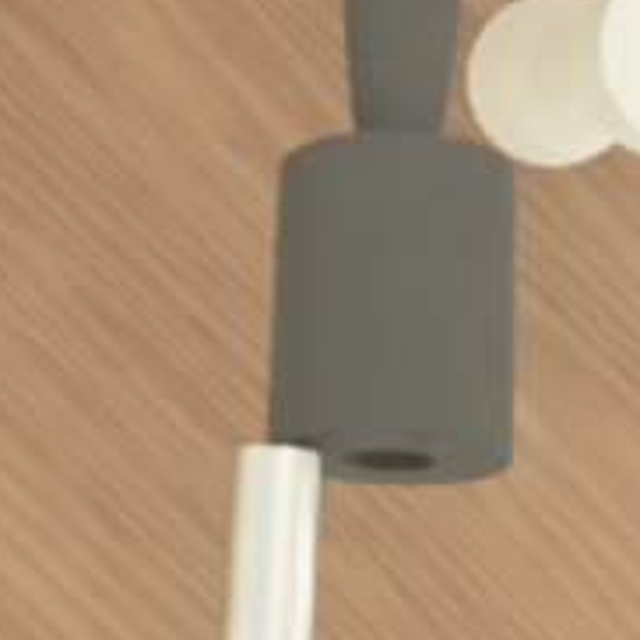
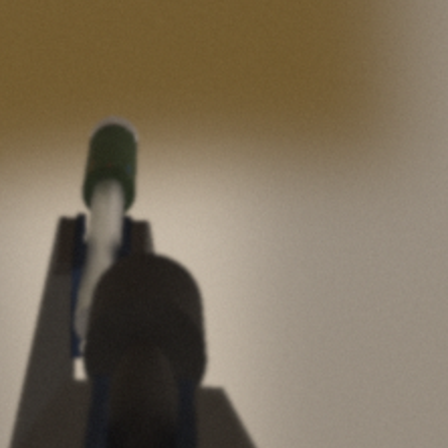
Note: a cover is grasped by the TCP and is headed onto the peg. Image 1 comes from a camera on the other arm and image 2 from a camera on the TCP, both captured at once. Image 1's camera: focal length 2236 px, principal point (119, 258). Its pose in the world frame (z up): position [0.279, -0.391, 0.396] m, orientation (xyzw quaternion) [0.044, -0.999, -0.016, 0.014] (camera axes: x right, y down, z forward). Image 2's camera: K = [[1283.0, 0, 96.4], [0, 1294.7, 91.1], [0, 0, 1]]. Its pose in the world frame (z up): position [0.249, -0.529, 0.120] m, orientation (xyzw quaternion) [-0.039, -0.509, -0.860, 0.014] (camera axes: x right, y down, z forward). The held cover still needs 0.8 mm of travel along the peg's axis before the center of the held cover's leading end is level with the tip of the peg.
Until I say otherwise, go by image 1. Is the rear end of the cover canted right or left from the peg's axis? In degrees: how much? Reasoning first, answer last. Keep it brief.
Leading end at (388, 460)
30 mm back along its center line: (400, 56)
If it were straight, that would be at (408, 50)
The difference has a component of 7.1 px left
At about 13.81 px/mm, that's 7.1 / 13.81 = 0.5 mm
Its rear end leans asin(0.5 / 30) = 1° that way, so its leading end points right
=> Left, 1°
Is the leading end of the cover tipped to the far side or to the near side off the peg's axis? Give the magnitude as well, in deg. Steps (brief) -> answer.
Leading end at (388, 460)
30 mm back along its center line: (400, 56)
If it were straight, that would be at (408, 50)
The difference has a component of 6.2 px to the far side
At about 4.78 px/mm, that's 6.2 / 4.78 = 1.3 mm
Its rear end leans asin(1.3 / 30) = 2° that way, so its leading end points to the near side
=> Near side, 2°
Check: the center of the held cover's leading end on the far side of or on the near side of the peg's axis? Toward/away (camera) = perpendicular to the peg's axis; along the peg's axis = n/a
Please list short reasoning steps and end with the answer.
Image 1: leading end at (388, 460), peg at (276, 454)
Image 2: leading end at (146, 306), peg at (95, 324)
Let g be the gap along the axis, d the offset away from image 1's camera, and s the offset to the right in image 1
s ≈ 7.6 mm
In image 1 it looks 0.1 mm out along the axis: 0.99 g - 0.17 d = 0.1
In image 2 it looks -3.5 mm out along the axis: 0.39 g - 0.92 d - 0.03 s = -3.5
Solving: g = 0.8 mm, d = 3.9 mm
=> Far side
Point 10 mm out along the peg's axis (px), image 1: (285, 311)
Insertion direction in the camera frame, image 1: [-0.08, 0.96, -0.25]
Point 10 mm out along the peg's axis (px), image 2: (92, 351)
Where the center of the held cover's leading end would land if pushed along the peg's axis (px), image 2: (146, 304)
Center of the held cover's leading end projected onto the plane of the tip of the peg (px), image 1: (388, 471)
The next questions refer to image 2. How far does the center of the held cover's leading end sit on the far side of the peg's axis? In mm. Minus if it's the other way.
-3.7
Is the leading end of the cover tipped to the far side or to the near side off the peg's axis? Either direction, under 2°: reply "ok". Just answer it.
Far side
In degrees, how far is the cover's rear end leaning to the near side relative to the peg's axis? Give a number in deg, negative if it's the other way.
2
